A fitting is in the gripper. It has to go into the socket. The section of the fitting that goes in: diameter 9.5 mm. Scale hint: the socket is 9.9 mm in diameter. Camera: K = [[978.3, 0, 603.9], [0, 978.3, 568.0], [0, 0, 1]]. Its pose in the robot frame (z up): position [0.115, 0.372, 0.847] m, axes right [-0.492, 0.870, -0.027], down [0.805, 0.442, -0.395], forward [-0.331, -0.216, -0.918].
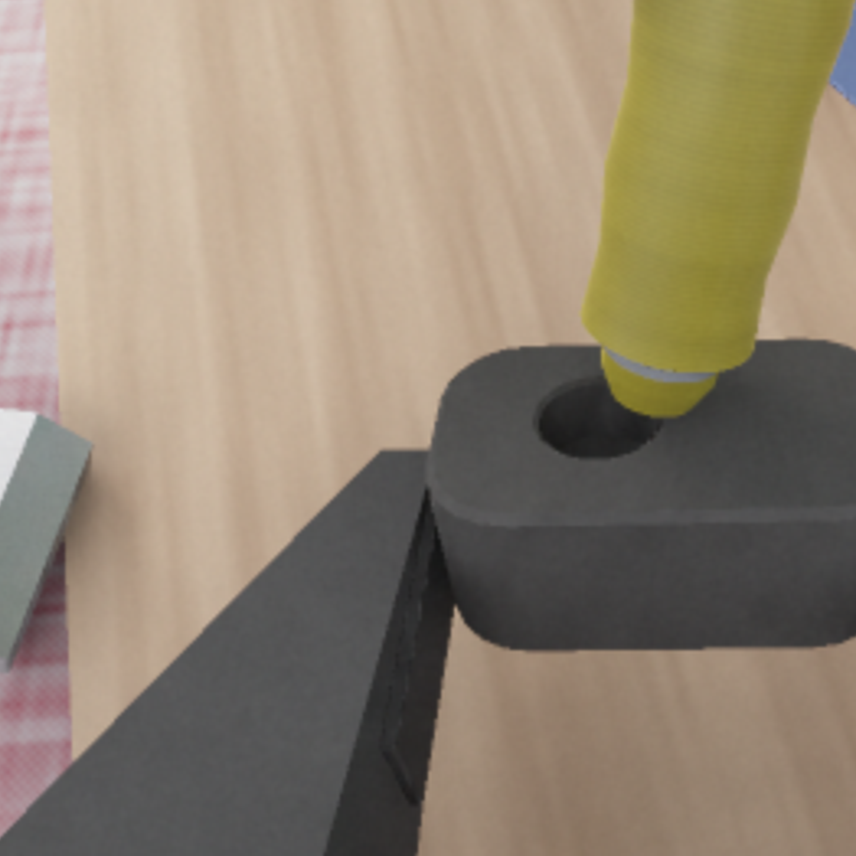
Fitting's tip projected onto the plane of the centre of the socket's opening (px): [652, 403]
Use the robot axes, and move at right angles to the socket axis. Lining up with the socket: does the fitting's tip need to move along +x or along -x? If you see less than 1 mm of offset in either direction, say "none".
+x
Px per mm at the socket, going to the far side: 7.7
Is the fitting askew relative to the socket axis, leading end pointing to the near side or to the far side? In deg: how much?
Near side, 6°
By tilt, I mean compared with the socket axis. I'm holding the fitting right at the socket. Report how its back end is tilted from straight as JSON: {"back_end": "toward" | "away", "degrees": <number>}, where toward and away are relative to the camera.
{"back_end": "away", "degrees": 6}
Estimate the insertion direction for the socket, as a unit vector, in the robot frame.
[0.28, 0.18, -0.94]
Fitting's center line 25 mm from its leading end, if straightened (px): [648, 76]
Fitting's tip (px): [652, 393]
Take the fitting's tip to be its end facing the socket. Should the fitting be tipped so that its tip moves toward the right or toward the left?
Its tip should move toward the right.
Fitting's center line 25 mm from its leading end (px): [727, 67]
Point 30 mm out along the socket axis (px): [572, 19]
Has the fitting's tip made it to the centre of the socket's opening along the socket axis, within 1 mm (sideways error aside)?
Yes
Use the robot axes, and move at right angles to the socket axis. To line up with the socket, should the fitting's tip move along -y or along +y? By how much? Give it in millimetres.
-y, 3 mm
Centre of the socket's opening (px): [598, 416]
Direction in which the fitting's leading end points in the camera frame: [-0.17, 0.74, 0.65]
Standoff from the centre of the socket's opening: 1 mm
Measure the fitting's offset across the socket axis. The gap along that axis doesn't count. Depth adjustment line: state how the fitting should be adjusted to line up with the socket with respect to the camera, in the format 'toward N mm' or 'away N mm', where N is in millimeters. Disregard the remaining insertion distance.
toward 1 mm
